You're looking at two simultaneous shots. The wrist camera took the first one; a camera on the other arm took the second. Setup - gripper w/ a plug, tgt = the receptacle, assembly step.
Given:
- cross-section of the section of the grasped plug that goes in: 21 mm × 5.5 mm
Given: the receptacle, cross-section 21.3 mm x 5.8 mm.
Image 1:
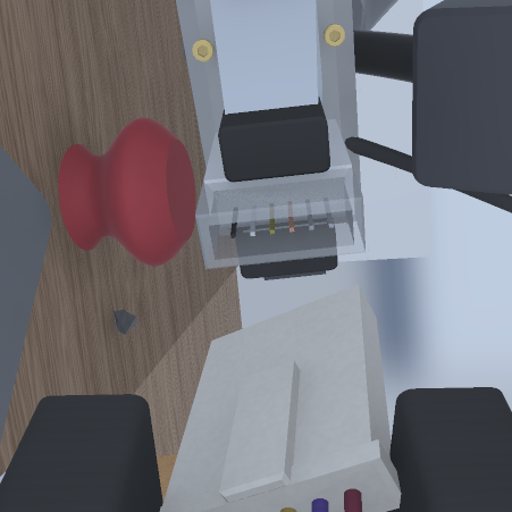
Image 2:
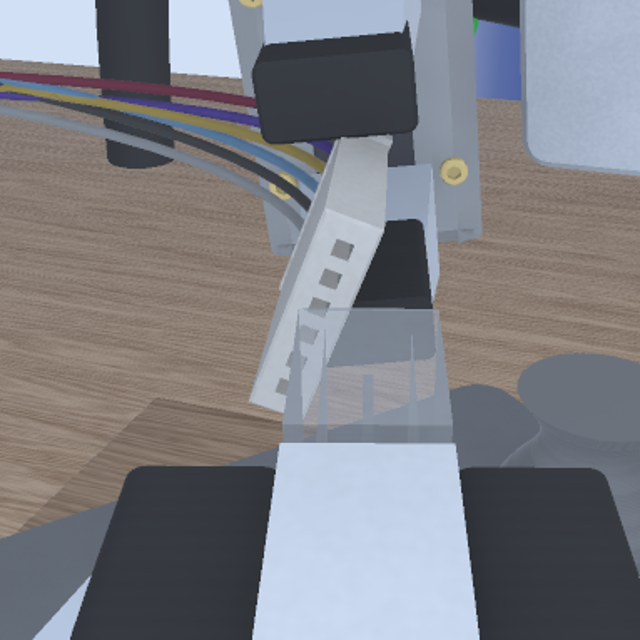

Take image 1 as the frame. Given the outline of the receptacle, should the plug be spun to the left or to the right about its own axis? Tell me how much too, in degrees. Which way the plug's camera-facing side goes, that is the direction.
21 deg right
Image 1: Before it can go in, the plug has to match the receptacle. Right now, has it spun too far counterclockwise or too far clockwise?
counterclockwise
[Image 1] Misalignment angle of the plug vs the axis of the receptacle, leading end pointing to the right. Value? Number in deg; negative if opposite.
+5
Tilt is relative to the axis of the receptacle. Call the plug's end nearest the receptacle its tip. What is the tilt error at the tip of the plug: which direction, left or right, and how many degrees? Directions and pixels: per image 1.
Right, 5°
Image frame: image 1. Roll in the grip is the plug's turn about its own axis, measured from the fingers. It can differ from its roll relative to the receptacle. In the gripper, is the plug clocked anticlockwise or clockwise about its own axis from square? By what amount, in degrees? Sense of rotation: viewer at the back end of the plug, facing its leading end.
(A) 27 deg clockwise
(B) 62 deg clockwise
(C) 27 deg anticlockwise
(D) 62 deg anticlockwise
C
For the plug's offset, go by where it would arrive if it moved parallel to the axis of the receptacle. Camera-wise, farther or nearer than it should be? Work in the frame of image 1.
Farther
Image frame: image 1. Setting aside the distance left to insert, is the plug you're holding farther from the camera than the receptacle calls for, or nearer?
Farther
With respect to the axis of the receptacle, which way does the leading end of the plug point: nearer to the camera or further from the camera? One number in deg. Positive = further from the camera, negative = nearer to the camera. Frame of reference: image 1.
+1
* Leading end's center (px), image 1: [292, 328]
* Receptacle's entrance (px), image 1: [282, 235]
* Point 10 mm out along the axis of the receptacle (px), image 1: [284, 269]
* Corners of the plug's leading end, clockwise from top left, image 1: [212, 339], [358, 282], [376, 316], [232, 369]
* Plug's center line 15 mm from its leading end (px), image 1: [284, 409]
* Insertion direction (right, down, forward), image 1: [-0.03, -0.48, 0.88]
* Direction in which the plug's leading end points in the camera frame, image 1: [0.07, -0.46, 0.89]
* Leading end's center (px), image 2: [313, 321]
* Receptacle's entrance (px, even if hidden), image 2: [367, 448]
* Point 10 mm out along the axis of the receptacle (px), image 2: [368, 368]
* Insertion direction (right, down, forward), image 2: [0.01, 0.47, -0.88]
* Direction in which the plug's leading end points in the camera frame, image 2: [-0.02, 0.39, -0.92]
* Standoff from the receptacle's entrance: 16.6 mm
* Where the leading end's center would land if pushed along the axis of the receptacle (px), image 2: [299, 444]
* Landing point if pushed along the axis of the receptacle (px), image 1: [288, 263]
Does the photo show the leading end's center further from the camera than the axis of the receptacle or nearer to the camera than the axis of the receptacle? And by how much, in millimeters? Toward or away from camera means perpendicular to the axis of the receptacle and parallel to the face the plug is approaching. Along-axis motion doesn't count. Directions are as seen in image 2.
0.1 mm nearer
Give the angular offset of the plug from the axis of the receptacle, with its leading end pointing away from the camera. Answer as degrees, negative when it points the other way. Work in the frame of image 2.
-5
